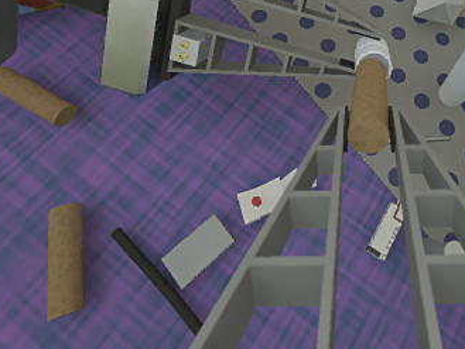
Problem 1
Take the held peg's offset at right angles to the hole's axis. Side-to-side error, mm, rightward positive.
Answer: -1.7 mm
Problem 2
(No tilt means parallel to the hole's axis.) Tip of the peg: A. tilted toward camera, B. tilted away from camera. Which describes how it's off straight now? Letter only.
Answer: A
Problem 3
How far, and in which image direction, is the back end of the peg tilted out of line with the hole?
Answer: 3.1° to the left
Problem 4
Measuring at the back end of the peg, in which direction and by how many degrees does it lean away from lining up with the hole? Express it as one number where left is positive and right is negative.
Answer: +3.1°
